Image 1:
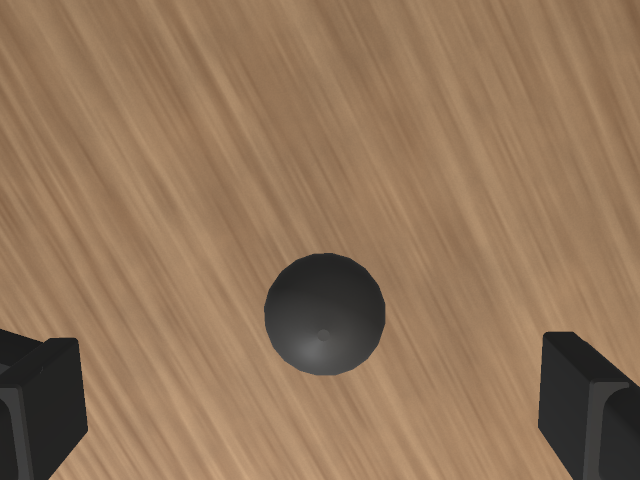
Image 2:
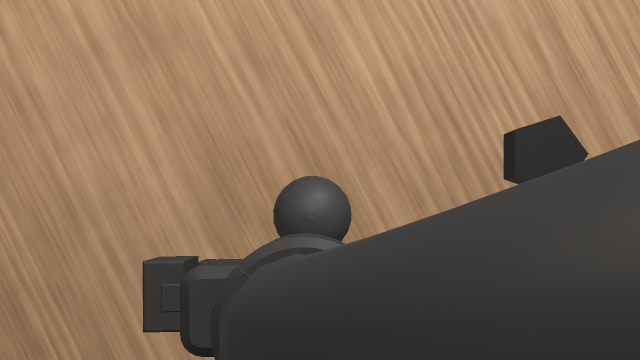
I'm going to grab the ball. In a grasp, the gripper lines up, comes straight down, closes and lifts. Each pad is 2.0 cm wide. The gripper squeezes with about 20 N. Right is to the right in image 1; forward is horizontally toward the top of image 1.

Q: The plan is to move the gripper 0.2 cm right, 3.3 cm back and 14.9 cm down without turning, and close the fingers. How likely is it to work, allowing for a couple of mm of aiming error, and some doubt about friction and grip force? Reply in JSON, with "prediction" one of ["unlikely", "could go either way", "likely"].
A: {"prediction": "likely"}
